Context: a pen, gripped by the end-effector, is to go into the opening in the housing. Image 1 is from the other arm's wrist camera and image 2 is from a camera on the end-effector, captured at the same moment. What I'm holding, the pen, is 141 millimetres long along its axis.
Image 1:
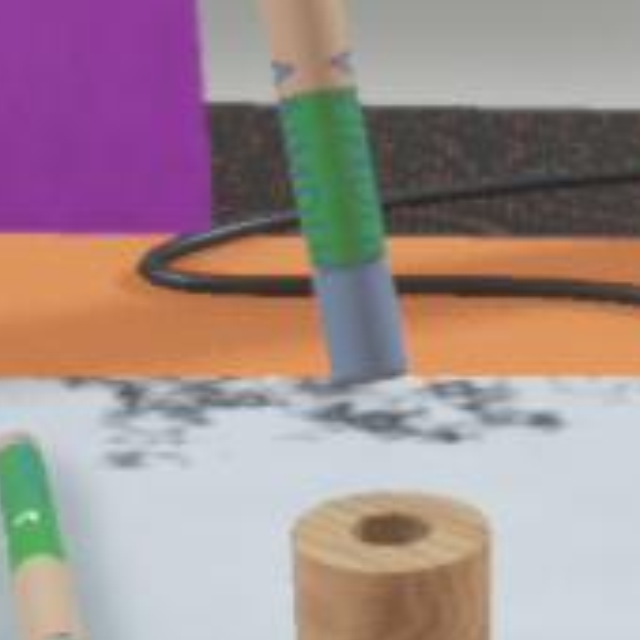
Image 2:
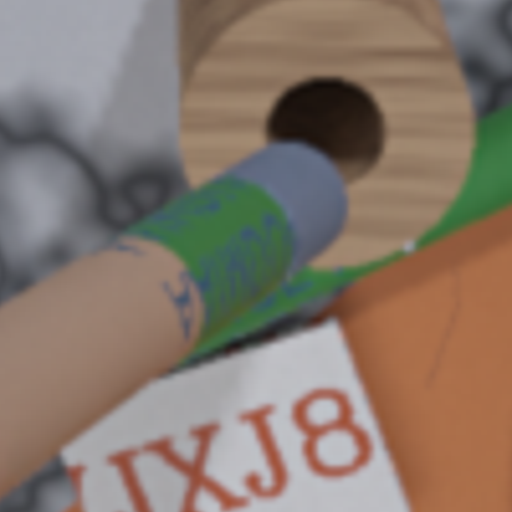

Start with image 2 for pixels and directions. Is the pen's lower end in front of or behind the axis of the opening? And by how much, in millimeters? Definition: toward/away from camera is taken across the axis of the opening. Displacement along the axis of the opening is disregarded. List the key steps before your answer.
Image 2: leading end at (293, 199), opening at (325, 133)
Image 1: leading end at (371, 383), opening at (391, 529)
Let g be the gap along the axis, d the offset away from image 2's camera, and s the offset to the right in image 2
s ≈ -3.2 mm
In image 2 it looks 4.6 mm out along the axis: 0.34 g + 0.94 d + 0.02 s = 4.6
In image 1 it looks 17.2 mm out along the axis: 0.91 g - 0.33 d - 0.24 s = 17.2
Solving: g = 17.6 mm, d = -1.4 mm
So: in front, 1.4 mm
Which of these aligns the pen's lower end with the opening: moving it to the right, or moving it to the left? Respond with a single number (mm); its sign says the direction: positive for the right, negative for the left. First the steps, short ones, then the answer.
Leading end at (293, 199), opening at (325, 133)
Gap along the axis ≈ 17.5 mm
Pushed straight in, it lands at (283, 122)
Its miss has a component of 39.7 px to the left
Scale that way ≈ 12.48 px/mm
Offset = 39.7 / 12.48 = 3.2 mm
So: +3.2
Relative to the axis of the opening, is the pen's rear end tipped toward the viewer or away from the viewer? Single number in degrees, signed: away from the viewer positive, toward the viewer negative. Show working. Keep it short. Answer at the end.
Leading end at (293, 199)
50 mm back along its center line: (39, 371)
If it were straight, that would be at (330, 502)
The difference has a component of 136.7 px toward the viewer
At about 15.5 px/mm, that's 136.7 / 15.5 = 8.8 mm
Its rear end leans asin(8.8 / 50) = 10° that way, so its leading end points away from the viewer
So: -10
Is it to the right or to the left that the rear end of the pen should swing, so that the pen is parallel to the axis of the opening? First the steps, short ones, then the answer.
Leading end at (293, 199)
50 mm back along its center line: (39, 371)
If it were straight, that would be at (330, 502)
The difference has a component of 270.4 px to the left
At about 16.91 px/mm, that's 270.4 / 16.91 = 16.0 mm
Its rear end leans asin(16.0 / 50) = 19° that way, so its leading end points to the right
So: right
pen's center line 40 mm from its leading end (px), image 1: (307, 39)
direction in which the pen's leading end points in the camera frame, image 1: [0.17, 0.98, 0.10]
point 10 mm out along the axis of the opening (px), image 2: (332, 176)
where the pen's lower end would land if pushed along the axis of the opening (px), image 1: (376, 519)
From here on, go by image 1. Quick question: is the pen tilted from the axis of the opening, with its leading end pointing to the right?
yes
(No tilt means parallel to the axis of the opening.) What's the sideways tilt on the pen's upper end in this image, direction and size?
Left, 9°
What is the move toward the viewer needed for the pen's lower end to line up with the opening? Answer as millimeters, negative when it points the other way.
+3.0
